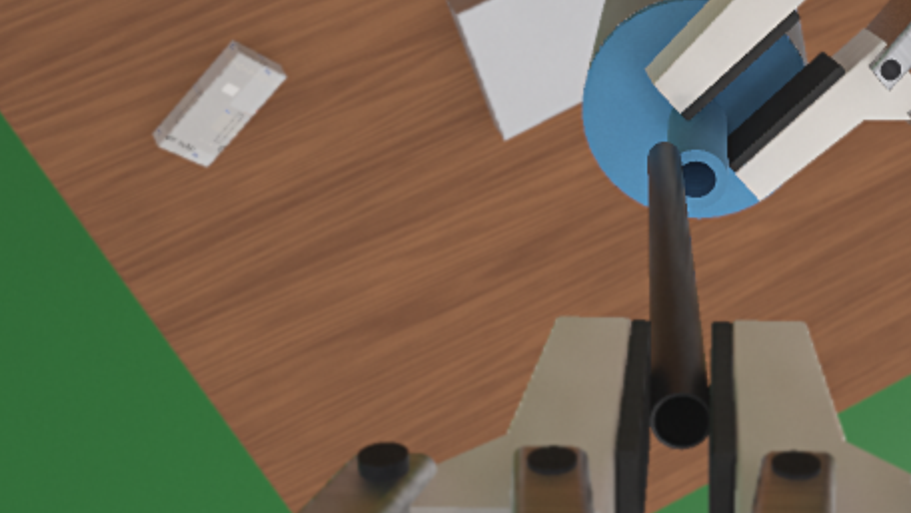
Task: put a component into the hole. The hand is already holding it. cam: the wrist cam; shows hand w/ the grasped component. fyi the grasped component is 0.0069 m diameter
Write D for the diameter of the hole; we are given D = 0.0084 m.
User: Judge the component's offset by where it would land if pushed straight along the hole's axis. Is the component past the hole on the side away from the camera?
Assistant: No

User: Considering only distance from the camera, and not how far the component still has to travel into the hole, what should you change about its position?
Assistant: Move it farther from the camera

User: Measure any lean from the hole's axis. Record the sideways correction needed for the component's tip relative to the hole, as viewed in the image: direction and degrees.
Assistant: Right, 2°

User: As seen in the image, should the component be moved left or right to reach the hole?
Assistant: Right

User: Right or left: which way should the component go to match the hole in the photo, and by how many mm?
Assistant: Right, 6.8 mm

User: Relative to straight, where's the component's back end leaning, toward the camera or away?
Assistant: It's leaning toward the camera.
